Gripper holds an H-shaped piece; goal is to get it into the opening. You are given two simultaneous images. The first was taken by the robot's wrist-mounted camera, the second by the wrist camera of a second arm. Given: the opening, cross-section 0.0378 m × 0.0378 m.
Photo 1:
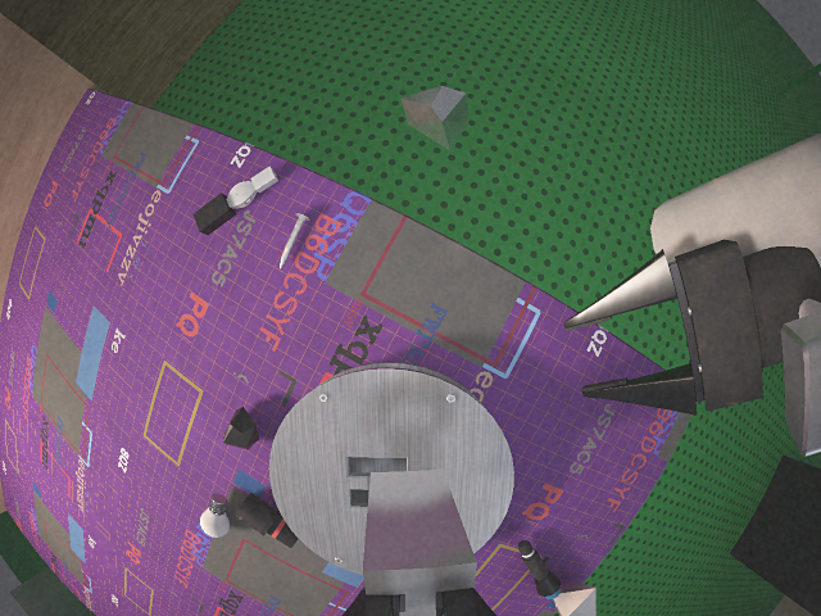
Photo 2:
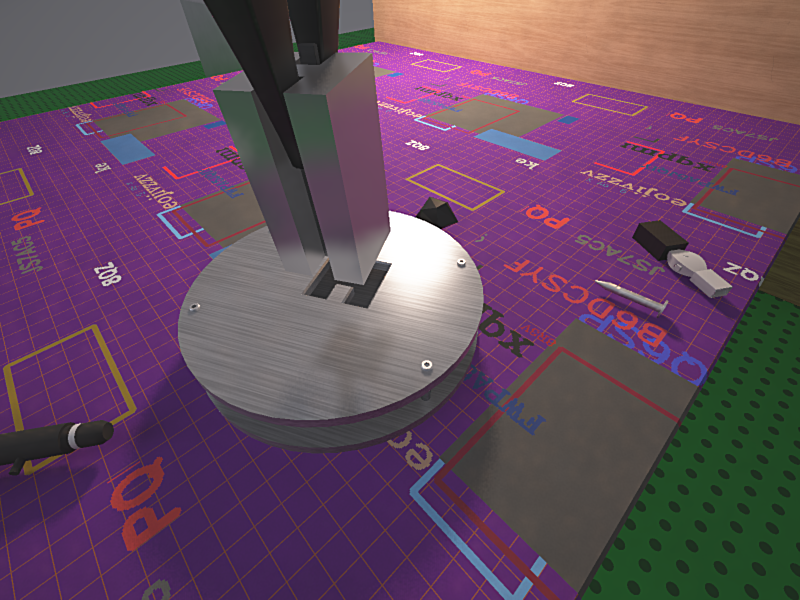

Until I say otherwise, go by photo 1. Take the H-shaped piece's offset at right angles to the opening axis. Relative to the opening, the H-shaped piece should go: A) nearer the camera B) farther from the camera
B

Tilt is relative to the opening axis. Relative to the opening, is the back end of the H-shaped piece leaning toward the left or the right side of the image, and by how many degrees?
Toward the right side, 4 degrees

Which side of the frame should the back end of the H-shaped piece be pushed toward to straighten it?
Left

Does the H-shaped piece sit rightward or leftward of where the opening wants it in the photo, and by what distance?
Rightward, 18.8 mm
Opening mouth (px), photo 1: [377, 484]
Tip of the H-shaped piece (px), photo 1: [407, 500]
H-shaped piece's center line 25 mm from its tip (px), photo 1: [411, 527]
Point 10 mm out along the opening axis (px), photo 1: [375, 491]
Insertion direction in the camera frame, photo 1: [0.00, 0.02, 1.00]
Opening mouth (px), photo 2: [348, 278]
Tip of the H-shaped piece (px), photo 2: [340, 250]
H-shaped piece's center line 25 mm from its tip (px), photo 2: [329, 204]
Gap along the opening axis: 36.2 mm
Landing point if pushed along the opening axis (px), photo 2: [349, 305]
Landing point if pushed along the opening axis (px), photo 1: [408, 472]
